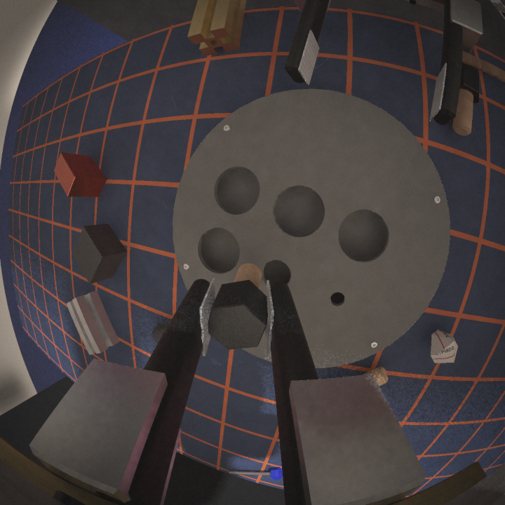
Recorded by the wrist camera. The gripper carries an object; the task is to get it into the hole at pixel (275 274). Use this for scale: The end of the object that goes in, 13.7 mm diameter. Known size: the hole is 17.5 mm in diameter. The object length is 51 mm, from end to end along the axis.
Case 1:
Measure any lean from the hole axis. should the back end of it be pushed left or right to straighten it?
left
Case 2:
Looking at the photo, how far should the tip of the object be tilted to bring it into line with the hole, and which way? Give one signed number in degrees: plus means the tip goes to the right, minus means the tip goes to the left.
11°
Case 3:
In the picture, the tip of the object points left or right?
left
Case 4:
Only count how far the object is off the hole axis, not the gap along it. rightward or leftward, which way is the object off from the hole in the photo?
leftward
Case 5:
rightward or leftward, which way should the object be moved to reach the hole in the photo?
rightward
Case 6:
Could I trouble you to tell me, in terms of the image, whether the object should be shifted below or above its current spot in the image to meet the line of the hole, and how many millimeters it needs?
Below, 2.2 mm
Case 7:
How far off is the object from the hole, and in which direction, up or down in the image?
2.2 mm up
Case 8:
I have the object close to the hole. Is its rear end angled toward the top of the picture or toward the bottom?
Bottom
